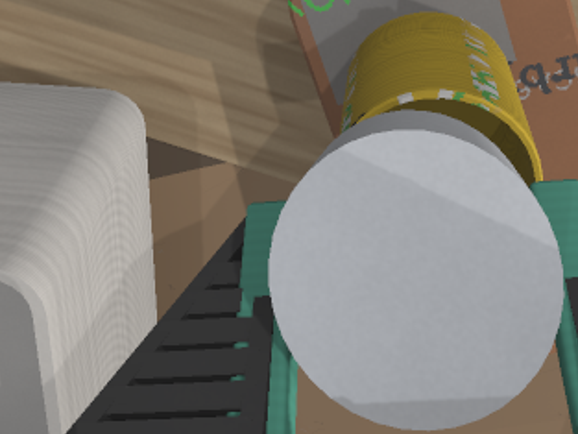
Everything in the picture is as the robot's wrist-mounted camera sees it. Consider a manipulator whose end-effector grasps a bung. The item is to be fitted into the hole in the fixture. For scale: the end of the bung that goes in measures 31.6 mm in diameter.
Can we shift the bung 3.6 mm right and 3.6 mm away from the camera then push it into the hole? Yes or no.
No. Tilt the bung's back end 18° away from the camera, pivoting on its leading end. Then make that move, and slide it straight in.
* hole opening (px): (437, 184)
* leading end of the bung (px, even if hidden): (414, 192)
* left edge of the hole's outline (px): (341, 187)
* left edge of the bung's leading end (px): (338, 193)
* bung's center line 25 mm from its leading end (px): (413, 260)
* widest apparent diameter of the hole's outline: 194 px
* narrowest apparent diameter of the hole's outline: 166 px
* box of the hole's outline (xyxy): [341, 98, 534, 264]
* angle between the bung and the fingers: 46°
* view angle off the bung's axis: 18°
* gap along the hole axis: 6.7 mm
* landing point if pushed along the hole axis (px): (413, 166)
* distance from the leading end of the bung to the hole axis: 5.1 mm
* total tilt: 18°
